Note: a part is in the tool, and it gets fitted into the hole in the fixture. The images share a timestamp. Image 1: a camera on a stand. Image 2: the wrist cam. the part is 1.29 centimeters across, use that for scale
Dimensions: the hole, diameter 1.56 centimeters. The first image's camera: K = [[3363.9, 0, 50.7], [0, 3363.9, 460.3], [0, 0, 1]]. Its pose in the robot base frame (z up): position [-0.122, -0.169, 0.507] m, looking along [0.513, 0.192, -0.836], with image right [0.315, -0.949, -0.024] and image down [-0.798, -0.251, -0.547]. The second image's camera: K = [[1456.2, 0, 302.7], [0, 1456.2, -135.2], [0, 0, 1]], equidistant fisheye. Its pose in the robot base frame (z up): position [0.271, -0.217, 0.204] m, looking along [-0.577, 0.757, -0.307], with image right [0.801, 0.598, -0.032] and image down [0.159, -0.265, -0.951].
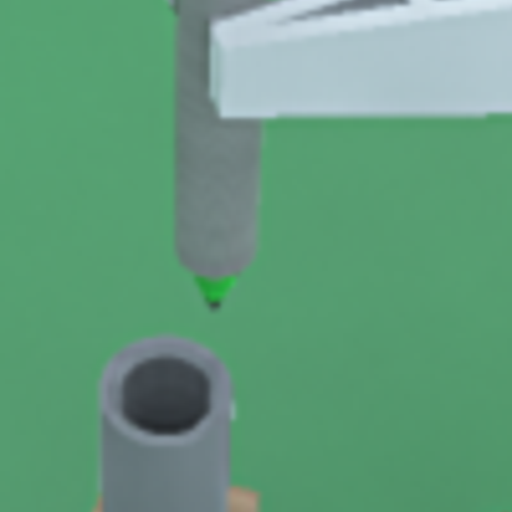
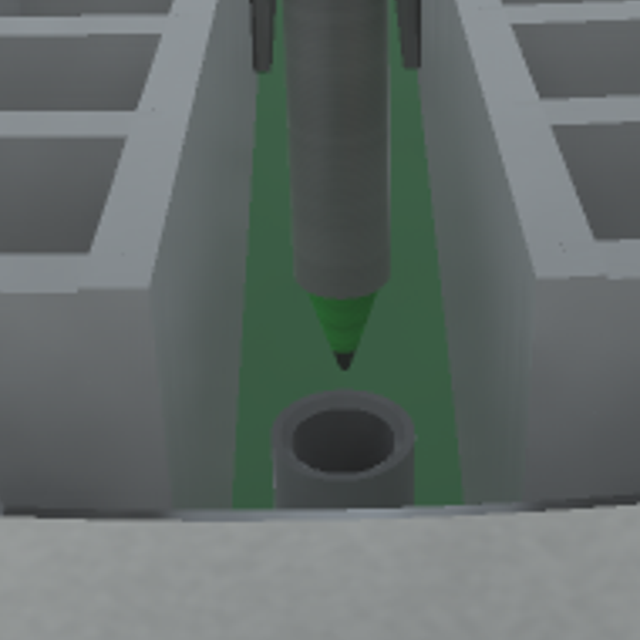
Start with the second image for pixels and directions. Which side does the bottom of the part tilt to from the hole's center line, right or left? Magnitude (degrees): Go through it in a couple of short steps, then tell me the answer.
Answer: Bottom at x=344, y=367
50 mm back along its center line: x=336, y=40
If it were straight, that would be at x=336, y=40
The difference has a component of 0.0 px left
At about 8.22 px/mm, that's 0.0 / 8.22 = 0.0 mm
Its upper end leans asin(0.0 / 50) = 0° that way
=> 0°
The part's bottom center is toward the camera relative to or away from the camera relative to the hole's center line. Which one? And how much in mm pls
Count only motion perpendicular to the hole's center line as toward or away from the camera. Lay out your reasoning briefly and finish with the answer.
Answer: The second image: bottom at x=344, y=367, hole at x=342, y=433
The first image: bottom at x=213, y=306, hole at x=165, y=390
Let g be the gap along the axis, d the offset away from the second image's camera, and s the offset to the right in the second image
s ≈ 0.5 mm
In the second image it looks 9.2 mm out along the axis: 0.76 g + 0.65 d = 9.2
In the first image it looks 7.4 mm across the axis (right is positive): -0.94 d - 0.33 s = 7.4
Solving: g = 19.0 mm, d = -8.0 mm
=> toward, 8.0 mm
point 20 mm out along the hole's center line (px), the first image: x=166, y=318
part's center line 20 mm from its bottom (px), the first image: x=215, y=229
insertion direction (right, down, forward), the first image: [0.02, 0.55, 0.84]
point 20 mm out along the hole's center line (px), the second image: x=340, y=327
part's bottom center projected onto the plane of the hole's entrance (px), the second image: x=346, y=468
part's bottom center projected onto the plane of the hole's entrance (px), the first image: x=211, y=375
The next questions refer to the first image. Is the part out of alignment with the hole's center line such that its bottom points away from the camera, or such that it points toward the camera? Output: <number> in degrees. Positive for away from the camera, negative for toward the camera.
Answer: 0
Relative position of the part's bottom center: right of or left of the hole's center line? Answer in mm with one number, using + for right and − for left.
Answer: 7.4
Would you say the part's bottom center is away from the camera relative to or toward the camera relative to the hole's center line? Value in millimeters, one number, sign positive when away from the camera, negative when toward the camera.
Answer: 3.2
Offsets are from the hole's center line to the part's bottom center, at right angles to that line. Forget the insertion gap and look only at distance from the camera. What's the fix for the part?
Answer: Move it toward the camera.
